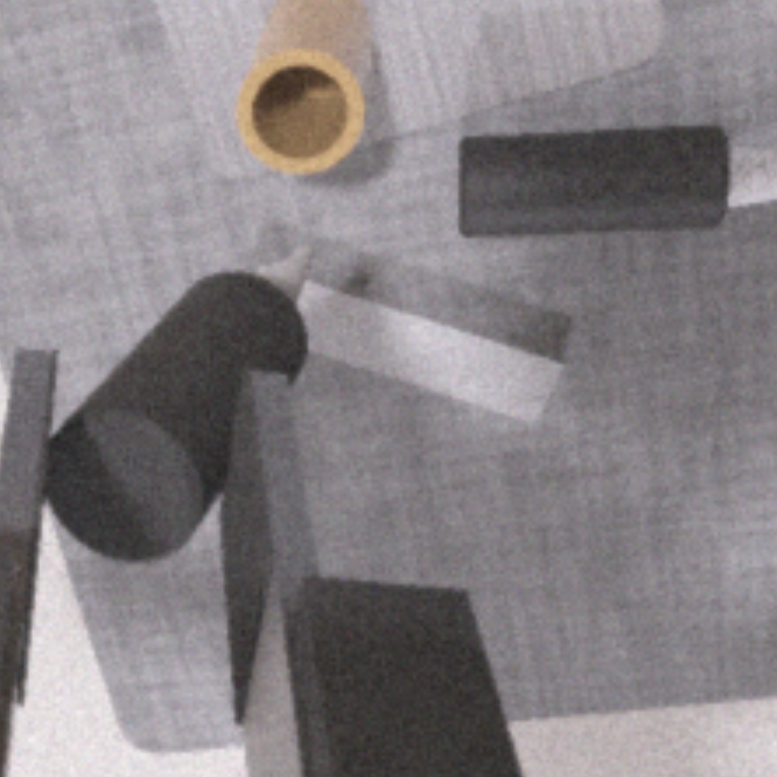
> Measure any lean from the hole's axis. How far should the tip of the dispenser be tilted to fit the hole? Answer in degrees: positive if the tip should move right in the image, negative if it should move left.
-11°
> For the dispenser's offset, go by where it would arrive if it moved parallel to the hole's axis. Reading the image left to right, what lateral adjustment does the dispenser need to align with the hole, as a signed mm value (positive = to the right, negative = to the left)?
-5.6 mm
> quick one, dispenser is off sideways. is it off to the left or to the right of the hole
to the right
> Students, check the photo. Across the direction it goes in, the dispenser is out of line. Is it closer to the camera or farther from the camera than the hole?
Farther
